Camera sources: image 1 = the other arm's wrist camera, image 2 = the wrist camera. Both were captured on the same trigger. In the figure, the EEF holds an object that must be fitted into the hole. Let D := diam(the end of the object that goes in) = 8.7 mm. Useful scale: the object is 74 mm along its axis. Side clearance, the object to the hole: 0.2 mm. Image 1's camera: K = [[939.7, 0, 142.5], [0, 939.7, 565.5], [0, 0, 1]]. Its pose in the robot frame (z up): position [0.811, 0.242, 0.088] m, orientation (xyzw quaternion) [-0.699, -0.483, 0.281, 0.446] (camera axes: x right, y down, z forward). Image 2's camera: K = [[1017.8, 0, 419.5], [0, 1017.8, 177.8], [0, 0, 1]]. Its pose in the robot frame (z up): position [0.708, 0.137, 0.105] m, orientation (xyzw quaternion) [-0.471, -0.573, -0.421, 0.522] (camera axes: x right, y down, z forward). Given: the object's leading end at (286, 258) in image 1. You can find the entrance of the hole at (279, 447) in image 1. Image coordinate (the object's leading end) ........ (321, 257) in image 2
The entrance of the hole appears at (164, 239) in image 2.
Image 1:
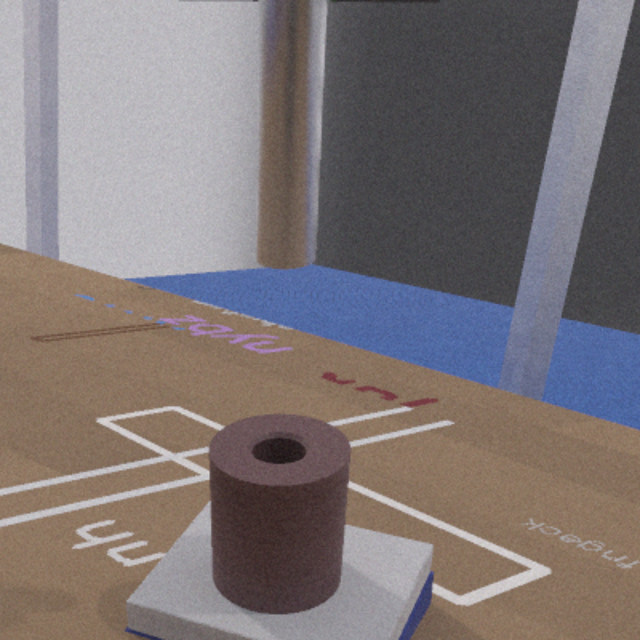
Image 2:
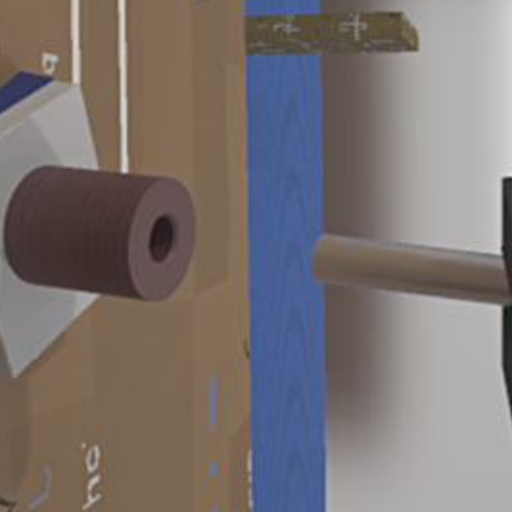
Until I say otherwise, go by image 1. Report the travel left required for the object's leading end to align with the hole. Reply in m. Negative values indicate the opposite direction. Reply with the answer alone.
0.0003

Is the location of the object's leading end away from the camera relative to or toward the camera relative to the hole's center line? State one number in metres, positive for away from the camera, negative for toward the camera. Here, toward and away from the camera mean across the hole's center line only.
0.0006
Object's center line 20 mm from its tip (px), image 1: (289, 111)
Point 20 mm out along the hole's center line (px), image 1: (282, 335)
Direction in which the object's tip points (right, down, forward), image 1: [0.07, 0.79, 0.61]
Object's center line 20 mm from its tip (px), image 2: (427, 271)
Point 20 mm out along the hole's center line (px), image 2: (260, 251)
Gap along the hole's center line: 0.0318 m
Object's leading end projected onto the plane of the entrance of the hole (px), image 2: (166, 238)
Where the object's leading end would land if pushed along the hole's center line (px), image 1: (281, 445)
